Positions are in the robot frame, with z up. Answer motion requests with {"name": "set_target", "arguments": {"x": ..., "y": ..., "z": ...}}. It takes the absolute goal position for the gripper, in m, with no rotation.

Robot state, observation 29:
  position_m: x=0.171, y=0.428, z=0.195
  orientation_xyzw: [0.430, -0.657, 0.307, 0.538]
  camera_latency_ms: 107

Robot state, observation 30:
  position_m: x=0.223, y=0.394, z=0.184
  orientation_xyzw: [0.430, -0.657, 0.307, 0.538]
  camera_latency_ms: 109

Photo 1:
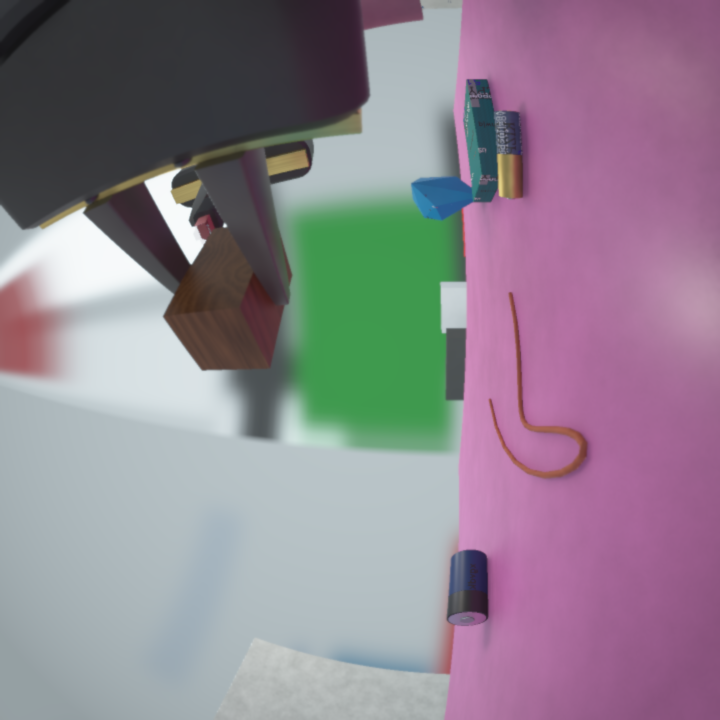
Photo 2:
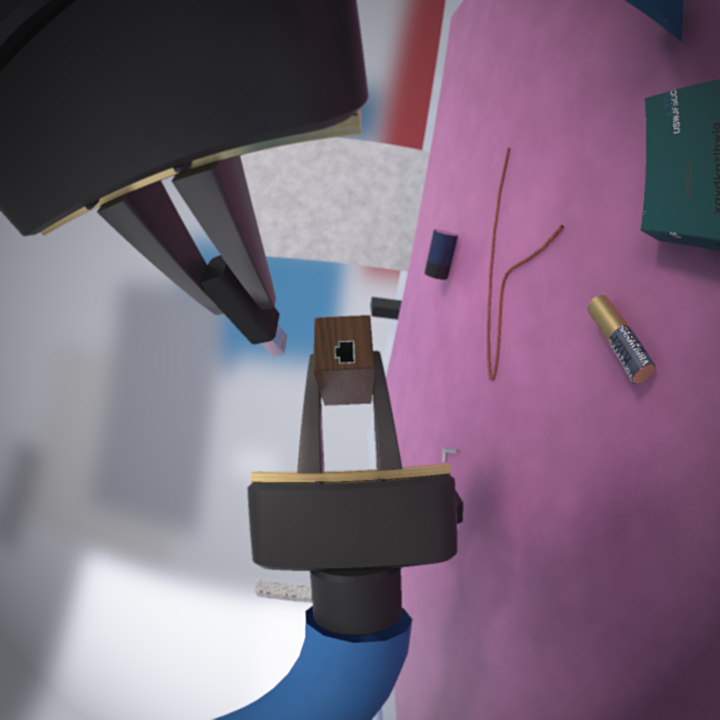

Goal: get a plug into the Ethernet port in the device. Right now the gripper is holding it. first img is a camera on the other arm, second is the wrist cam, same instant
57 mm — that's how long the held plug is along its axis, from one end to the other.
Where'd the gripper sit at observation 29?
x=0.171, y=0.428, z=0.195

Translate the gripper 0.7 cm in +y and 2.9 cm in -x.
{"name": "set_target", "arguments": {"x": 0.194, "y": 0.401, "z": 0.184}}
